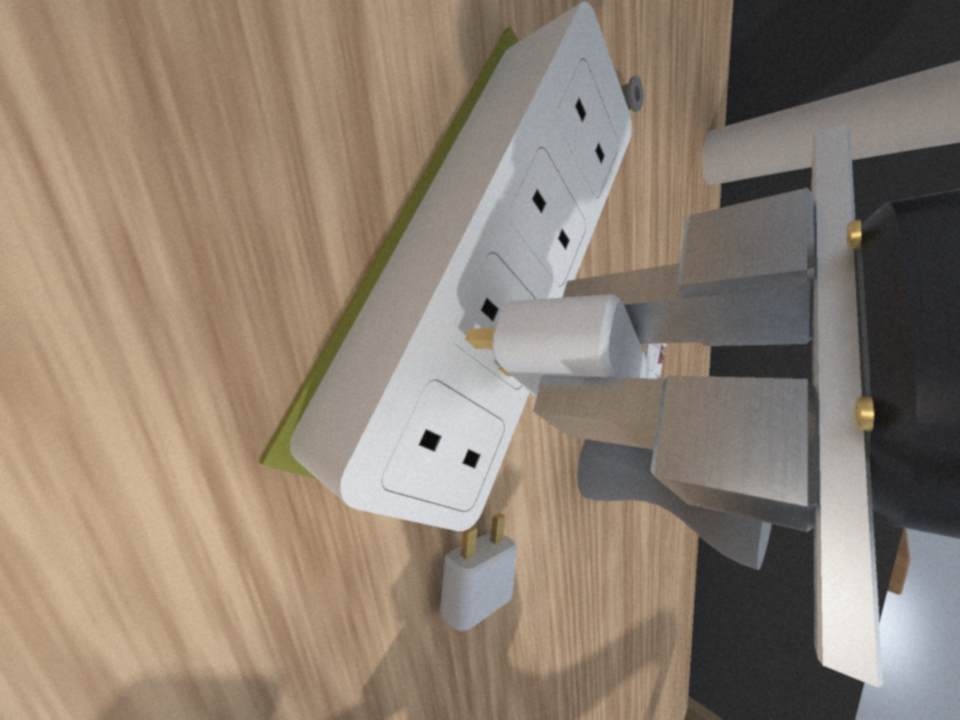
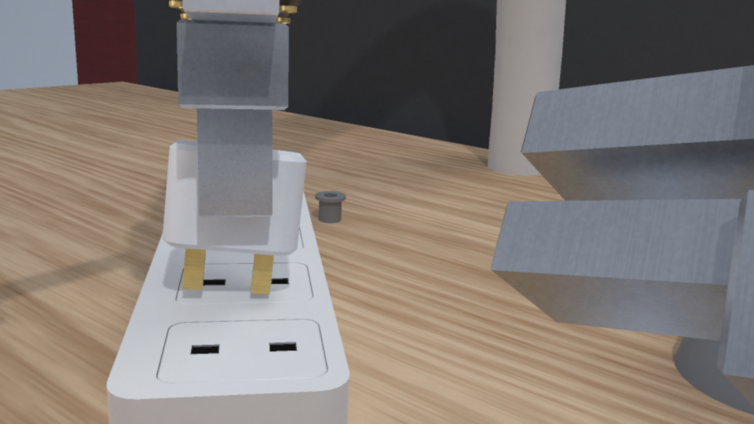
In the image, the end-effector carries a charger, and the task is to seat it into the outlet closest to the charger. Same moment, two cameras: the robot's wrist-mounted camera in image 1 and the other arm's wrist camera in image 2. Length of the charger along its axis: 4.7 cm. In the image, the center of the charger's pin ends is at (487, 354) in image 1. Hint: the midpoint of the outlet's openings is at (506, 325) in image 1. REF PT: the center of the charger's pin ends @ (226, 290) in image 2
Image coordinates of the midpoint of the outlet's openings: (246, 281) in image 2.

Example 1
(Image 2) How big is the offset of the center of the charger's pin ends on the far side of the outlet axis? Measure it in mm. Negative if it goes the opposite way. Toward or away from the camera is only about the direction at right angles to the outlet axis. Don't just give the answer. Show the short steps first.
Image 2: tip at (226, 290), outlet at (246, 281)
Image 1: tip at (487, 354), outlet at (506, 325)
Let g be the gap along the axis, d the offset away from image 2's camera, and s the offset to the right in image 2
s ≈ -6.5 mm
In image 2 it looks -2.8 mm out along the axis: 0.92 g + 0.38 d + 0.01 s = -2.8
In image 1 it looks 10.4 mm across the axis (down is positive): -0.89 d + 0.45 s = 10.4
Solving: g = 3.2 mm, d = -15.0 mm
Answer: -15.0
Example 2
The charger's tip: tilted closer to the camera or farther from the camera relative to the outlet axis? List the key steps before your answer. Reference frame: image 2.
Tip at (226, 290)
20 mm back along its center line: (232, 231)
If it were straight, that would be at (225, 233)
The difference has a component of 2.5 px farther from the camera
At about 0.98 px/mm, that's 2.5 / 0.98 = 2.6 mm
Its tail end leans asin(2.6 / 20) = 7° that way, so its tip points closer to the camera
Answer: closer
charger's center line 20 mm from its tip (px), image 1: (539, 356)
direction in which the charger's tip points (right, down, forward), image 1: [-0.80, -0.04, 0.59]
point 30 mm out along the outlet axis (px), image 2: (245, 200)
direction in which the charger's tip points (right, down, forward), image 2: [-0.12, 0.98, 0.15]
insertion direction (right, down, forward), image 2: [-0.05, 0.96, 0.29]
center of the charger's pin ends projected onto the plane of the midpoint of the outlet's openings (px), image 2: (226, 299)
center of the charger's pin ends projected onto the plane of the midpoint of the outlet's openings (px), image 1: (481, 353)
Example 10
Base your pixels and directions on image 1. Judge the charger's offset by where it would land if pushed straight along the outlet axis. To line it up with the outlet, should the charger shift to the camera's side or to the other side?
the other side
